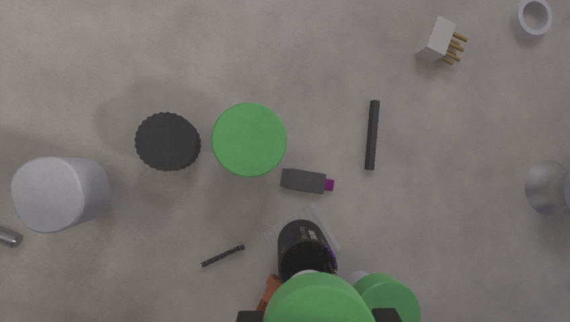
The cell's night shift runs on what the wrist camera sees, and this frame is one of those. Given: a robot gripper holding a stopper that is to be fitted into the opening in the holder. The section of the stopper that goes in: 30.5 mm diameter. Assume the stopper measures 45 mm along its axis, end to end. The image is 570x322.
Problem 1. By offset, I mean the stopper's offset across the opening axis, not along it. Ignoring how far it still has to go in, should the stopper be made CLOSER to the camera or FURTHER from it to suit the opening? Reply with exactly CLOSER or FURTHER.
CLOSER

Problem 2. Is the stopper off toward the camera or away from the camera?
away from the camera

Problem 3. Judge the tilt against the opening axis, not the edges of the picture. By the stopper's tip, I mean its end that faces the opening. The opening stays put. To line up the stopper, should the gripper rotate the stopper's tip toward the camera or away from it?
Rotate the tip 4.9° toward the camera.

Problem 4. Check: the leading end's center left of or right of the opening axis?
Left

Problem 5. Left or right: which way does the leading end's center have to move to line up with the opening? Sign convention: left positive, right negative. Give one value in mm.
-2.6
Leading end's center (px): (309, 295)
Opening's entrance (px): (307, 268)
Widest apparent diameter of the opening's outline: 55 px
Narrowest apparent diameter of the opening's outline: 53 px
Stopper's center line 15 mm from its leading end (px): (312, 309)
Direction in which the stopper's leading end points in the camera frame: [-0.02, 0.03, 1.00]
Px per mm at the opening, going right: 1.8
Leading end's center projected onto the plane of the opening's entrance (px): (305, 278)
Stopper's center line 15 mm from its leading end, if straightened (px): (313, 312)
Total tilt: 4.9°
